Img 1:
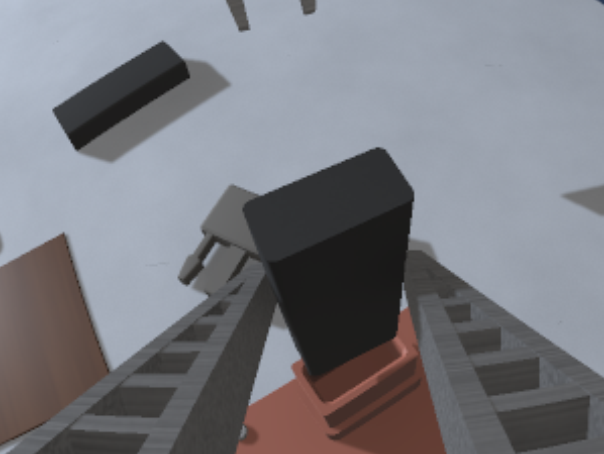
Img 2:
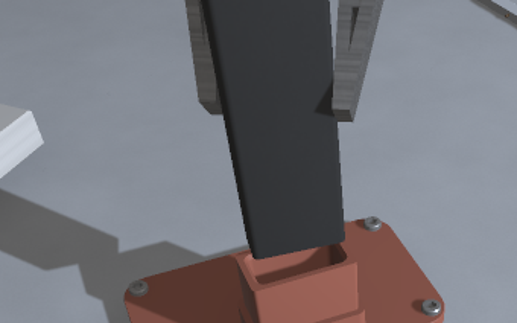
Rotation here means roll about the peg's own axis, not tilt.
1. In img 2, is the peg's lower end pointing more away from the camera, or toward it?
away
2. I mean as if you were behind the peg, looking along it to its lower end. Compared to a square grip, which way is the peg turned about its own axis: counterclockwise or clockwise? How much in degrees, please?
counterclockwise, 23°
